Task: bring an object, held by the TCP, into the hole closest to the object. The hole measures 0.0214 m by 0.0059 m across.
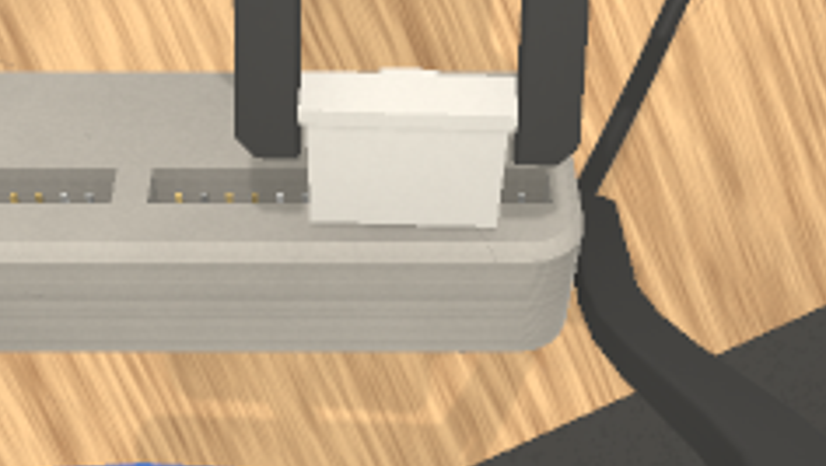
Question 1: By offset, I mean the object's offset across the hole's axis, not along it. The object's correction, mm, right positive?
6 mm
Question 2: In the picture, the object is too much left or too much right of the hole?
Too much left
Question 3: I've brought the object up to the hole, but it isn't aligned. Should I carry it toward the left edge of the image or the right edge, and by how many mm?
The right edge, 6 mm
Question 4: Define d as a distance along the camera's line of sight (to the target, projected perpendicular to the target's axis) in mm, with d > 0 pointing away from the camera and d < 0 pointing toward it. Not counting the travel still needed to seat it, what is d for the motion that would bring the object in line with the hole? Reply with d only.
5
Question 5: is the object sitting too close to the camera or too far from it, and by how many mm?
too close to the camera, 5 mm
